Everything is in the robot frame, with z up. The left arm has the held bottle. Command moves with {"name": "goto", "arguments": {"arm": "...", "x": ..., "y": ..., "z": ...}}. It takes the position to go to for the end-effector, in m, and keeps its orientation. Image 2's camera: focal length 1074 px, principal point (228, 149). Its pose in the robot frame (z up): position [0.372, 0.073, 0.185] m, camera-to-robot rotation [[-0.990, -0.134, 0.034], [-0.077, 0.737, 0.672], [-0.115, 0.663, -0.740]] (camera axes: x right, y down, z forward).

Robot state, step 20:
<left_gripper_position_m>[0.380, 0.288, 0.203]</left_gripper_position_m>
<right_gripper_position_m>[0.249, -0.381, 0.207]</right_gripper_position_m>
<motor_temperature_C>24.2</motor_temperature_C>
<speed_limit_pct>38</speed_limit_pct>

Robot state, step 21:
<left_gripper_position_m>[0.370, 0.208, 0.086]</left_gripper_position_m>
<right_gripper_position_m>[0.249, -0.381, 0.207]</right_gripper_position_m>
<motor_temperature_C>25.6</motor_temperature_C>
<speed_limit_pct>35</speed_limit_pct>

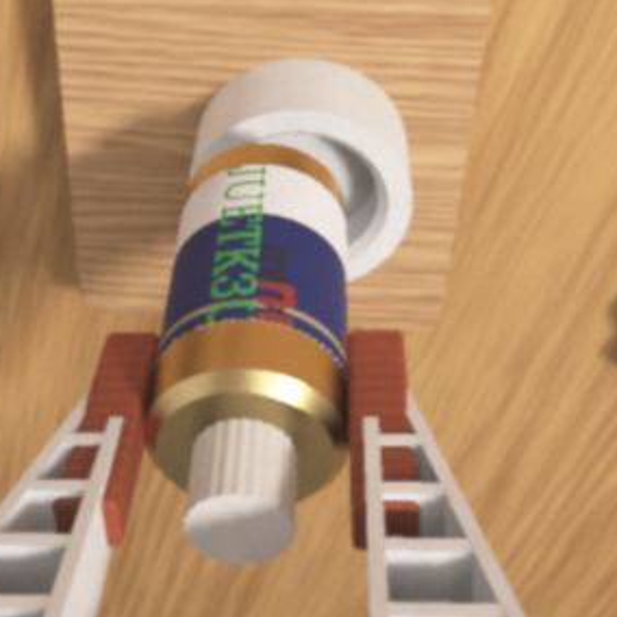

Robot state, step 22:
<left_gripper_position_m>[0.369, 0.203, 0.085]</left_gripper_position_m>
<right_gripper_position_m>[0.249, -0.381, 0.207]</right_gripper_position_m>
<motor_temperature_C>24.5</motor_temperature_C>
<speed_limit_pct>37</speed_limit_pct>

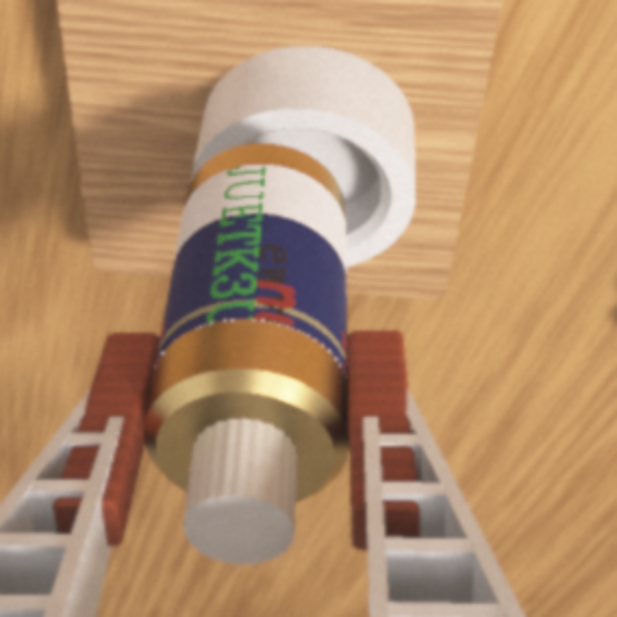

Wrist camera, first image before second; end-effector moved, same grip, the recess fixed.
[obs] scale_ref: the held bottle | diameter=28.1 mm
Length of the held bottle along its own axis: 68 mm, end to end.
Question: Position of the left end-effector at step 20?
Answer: [0.380, 0.288, 0.203]
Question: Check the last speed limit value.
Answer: 37%
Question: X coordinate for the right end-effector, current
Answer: 0.249 m
